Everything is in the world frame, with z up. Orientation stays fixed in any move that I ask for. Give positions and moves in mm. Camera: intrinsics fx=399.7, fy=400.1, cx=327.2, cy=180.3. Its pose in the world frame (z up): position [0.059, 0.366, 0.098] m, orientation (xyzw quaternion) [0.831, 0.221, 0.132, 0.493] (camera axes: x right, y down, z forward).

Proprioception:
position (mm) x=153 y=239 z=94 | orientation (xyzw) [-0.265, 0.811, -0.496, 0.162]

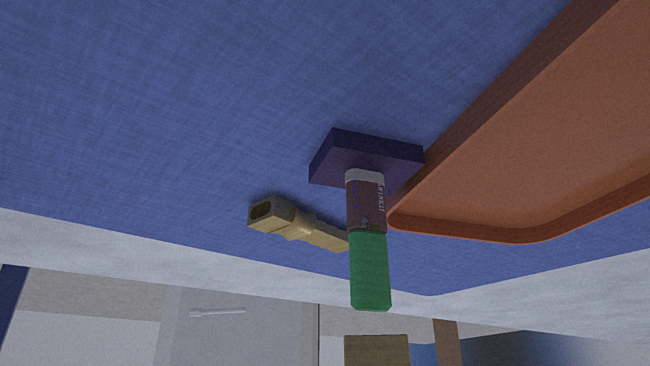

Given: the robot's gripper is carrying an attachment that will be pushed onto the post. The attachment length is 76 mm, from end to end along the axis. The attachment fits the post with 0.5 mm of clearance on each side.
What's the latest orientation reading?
[-0.265, 0.811, -0.496, 0.162]
